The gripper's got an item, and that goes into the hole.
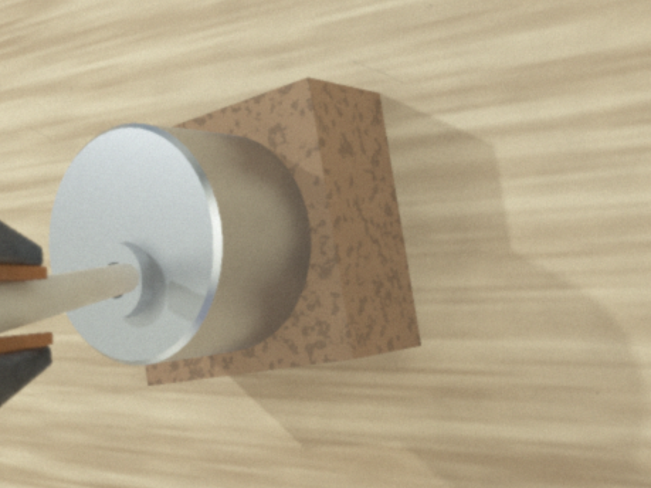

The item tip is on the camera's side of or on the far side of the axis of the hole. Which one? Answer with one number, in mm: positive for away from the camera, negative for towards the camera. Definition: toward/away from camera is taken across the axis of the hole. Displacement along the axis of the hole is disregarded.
-7

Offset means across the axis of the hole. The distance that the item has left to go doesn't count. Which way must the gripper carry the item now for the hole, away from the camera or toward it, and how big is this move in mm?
Away from the camera, 7 mm.

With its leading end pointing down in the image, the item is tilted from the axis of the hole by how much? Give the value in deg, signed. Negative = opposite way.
-2

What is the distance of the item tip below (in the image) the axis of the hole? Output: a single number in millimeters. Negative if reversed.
0

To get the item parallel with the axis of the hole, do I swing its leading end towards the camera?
yes

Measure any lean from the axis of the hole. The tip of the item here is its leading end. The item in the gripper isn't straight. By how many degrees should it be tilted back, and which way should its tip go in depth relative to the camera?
34°, tip toward the camera
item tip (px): (124, 278)
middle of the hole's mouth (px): (114, 280)
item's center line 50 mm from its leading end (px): (73, 290)
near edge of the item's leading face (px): (139, 276)
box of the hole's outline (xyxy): [102, 262, 127, 298]
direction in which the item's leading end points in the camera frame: [0.08, -0.05, 1.00]
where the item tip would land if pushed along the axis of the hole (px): (135, 277)
